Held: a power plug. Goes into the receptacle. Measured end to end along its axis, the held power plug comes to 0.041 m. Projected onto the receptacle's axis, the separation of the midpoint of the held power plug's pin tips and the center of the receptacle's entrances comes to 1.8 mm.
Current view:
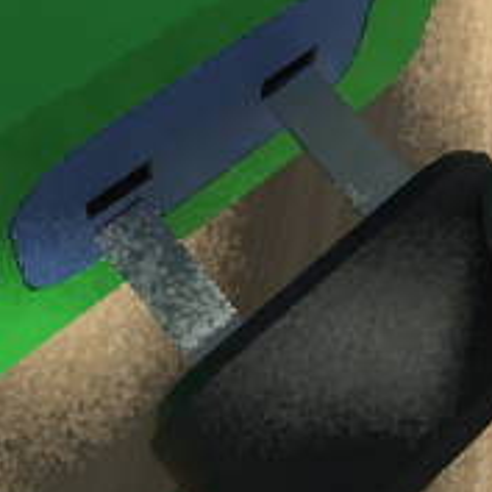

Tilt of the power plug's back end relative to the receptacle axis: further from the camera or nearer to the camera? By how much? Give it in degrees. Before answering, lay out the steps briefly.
If it were straight, the power plug would be seen about 74° from end-on
It's seen about 74° from end-on
Its back end leans 74 - 74 = 0°
Answer: 0°
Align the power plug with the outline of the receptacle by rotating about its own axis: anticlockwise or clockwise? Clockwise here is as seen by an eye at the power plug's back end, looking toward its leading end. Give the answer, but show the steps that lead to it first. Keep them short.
Across its leading end, its midline runs from (94,237) to (310,65)
Matched to the receptacle, that would run from (90,230) to (310,75)
So it's rolled about 12° anticlockwise
Answer: clockwise
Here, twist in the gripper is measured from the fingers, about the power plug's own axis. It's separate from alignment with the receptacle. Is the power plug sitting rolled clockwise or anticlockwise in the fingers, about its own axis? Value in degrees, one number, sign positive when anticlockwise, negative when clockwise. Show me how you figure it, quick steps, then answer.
Across its leading end, its midline runs from (94,237) to (310,65)
Square in the fingers, that would run from (120,238) to (294,56)
So it's rolled about 28° clockwise
Answer: -28
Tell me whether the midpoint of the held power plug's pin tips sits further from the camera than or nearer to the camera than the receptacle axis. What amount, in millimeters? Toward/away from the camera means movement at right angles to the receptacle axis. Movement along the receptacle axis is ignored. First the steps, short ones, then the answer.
Leading end at (206,148), receptacle at (208,129)
Gap along the axis ≈ 1.8 mm
Pushed straight in, it lands at (196,136)
Its miss has a component of 1.7 px nearer to the camera
Scale that way ≈ 2.72 px/mm
Offset = 1.7 / 2.72 = 0.6 mm
Answer: 0.6 mm nearer
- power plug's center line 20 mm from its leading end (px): (324,292)
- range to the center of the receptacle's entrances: 14.3 cm
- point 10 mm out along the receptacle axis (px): (265,198)
